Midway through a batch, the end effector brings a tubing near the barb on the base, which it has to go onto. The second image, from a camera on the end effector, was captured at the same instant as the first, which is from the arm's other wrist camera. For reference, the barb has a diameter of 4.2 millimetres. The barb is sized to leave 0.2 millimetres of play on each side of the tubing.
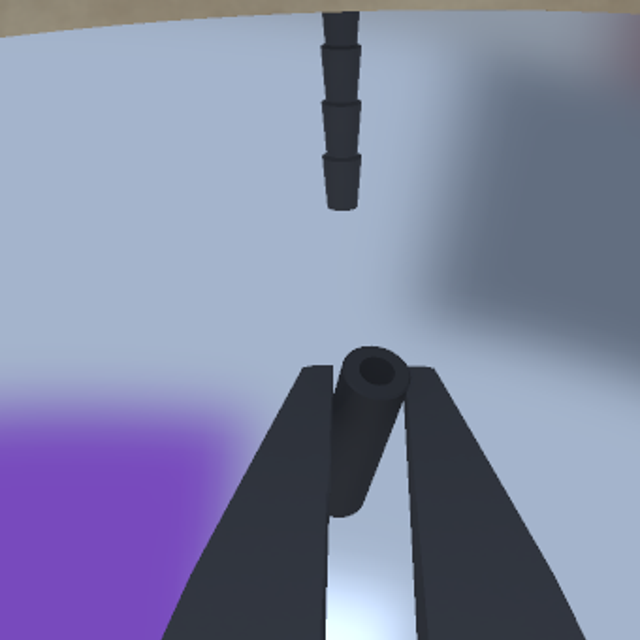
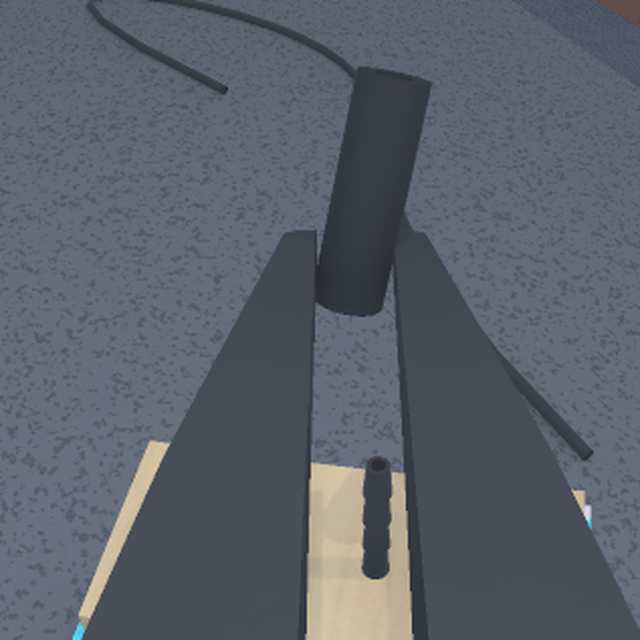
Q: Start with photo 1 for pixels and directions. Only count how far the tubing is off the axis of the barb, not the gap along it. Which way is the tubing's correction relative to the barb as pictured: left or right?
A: Left

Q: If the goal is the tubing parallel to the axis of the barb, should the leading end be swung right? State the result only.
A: no

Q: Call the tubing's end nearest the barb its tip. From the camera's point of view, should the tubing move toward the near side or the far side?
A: Toward the near side.

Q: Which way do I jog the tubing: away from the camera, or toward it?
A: toward

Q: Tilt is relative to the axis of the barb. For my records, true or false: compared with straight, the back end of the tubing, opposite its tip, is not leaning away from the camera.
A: False
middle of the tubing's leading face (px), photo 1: (377, 371)
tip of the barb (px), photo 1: (342, 205)
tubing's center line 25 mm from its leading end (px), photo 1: (340, 479)
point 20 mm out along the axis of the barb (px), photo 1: (343, 364)
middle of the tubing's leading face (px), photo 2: (346, 302)
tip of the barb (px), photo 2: (378, 465)
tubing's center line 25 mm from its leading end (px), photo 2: (388, 104)
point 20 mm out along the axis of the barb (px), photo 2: (380, 356)
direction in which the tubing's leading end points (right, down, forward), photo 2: [-0.19, 0.94, 0.28]
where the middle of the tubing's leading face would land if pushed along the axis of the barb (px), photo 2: (347, 437)
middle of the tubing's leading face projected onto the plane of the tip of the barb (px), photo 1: (378, 189)

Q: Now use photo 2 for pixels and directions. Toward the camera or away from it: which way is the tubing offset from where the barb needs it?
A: Away

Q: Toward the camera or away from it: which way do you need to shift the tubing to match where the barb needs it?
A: Toward
